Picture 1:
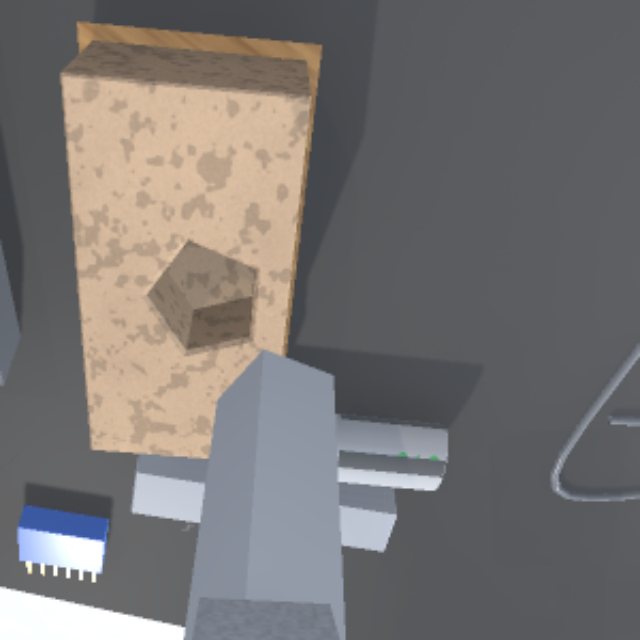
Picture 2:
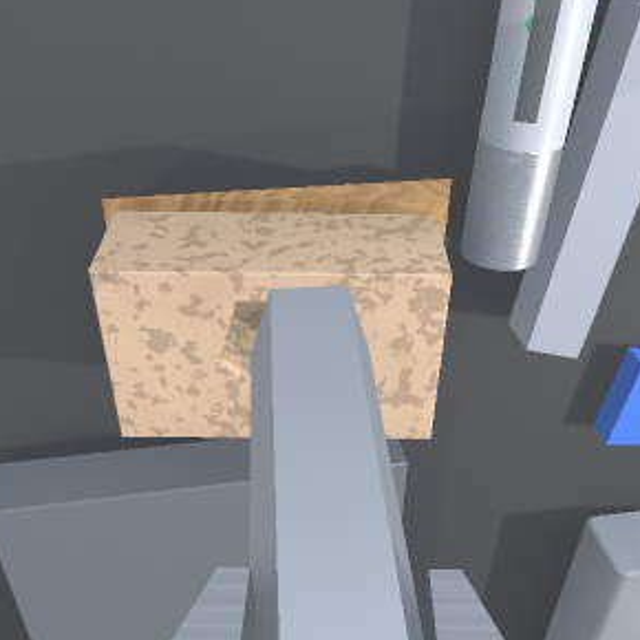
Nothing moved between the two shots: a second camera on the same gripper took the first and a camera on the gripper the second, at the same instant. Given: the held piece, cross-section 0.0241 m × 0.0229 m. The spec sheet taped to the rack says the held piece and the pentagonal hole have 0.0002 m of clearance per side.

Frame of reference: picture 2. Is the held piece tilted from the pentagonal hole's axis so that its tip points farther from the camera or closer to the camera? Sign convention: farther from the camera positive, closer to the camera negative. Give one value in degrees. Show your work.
Tip at x=309, y=333
50 mm back along its center line: x=325, y=502
If it were straight, that would be at x=308, y=497
The difference has a component of 3.8 px farther from the camera
At about 4.82 px/mm, that's 3.8 / 4.82 = 0.8 mm
Its back end leans asin(0.8 / 50) = 1° that way, so its tip points closer to the camera
=> -1
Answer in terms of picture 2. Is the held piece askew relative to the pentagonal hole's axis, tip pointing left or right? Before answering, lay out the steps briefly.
Tip at x=309, y=333
50 mm back along its center line: x=325, y=502
If it were straight, that would be at x=308, y=497
The difference has a component of 17.4 px right
At about 6.42 px/mm, that's 17.4 / 6.42 = 2.7 mm
Its back end leans asin(2.7 / 50) = 3° that way, so its tip points left
=> Left
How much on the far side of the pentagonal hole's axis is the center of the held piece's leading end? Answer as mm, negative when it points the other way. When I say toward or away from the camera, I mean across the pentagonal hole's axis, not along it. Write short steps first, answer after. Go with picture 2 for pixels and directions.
Picture 2: tip at x=309, y=333, pentagonal hole at x=270, y=345
Picture 1: tip at x=278, y=402, pentagonal hole at x=205, y=301
Let g be the gap along the axis, d the offset away from picture 2's camera, and s the offset to the right in picture 2
s ≈ 8.4 mm
In picture 2 it looks -3.2 mm out along the axis: 0.51 g + 0.86 d - 0.04 s = -3.2
In picture 1 it looks 18.2 mm across the axis (right is positive): -1.0 d + 0.07 s = 18.2
Solving: g = 24.1 mm, d = -17.6 mm
=> -17.6
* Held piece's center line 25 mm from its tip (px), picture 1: x=275, y=479
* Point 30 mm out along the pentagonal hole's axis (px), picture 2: x=264, y=420
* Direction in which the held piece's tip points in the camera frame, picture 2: [-0.07, -0.70, 0.71]
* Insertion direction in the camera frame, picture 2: [-0.01, -0.69, 0.73]
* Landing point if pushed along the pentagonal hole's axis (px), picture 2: x=310, y=277
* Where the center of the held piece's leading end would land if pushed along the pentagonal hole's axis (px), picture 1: x=278, y=348
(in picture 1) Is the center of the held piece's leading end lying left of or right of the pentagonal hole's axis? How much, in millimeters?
17.2 mm right
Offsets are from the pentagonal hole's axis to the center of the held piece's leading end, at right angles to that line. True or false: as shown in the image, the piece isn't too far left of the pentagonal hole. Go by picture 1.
True
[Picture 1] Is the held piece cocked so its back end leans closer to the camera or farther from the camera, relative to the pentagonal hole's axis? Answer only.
Farther
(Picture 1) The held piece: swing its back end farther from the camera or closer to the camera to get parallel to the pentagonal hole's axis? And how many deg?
3° closer
